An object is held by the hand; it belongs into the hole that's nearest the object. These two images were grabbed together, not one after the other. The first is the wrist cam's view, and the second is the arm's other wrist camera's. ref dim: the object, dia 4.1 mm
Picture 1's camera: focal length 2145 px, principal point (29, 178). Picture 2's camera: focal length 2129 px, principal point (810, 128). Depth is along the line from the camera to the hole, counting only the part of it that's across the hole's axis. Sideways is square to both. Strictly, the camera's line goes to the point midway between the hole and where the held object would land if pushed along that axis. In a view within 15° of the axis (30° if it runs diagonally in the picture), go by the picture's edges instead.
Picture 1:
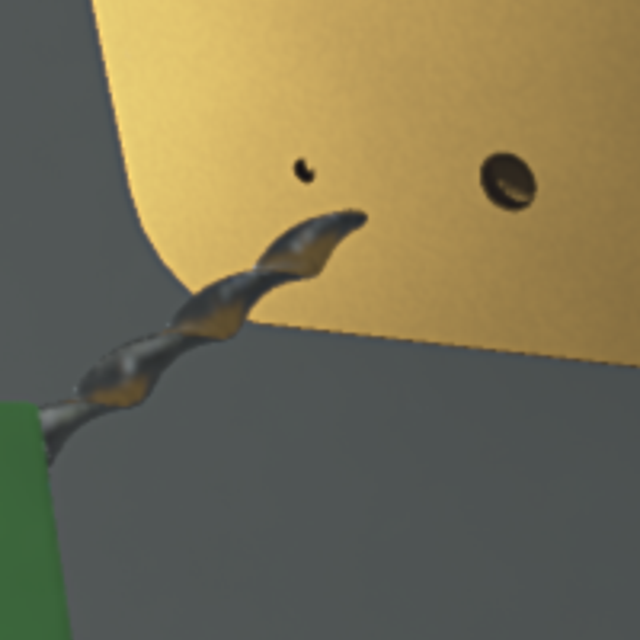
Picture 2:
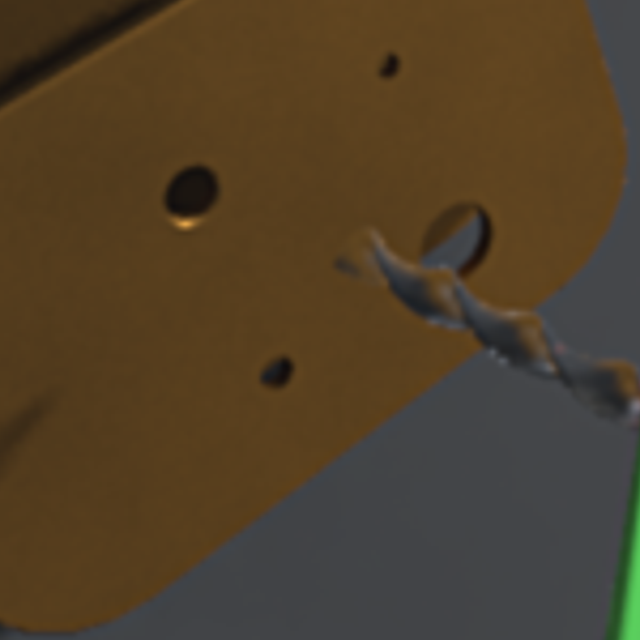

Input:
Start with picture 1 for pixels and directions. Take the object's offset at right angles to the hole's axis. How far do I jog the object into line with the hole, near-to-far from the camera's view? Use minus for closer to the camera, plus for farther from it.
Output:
-3 mm

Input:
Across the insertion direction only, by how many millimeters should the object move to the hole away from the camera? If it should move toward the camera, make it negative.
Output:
-3 mm

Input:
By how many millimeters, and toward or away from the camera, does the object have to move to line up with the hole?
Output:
3 mm toward the camera.

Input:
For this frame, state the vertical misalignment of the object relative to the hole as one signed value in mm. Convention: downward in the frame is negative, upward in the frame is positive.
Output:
+4 mm

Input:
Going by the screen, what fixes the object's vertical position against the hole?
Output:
Bring it lower

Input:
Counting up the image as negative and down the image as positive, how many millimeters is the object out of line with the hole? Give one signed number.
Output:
-4 mm

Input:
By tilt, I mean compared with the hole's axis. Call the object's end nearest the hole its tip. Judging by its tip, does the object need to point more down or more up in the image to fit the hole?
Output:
down

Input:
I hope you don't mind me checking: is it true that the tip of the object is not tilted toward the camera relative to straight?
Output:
No
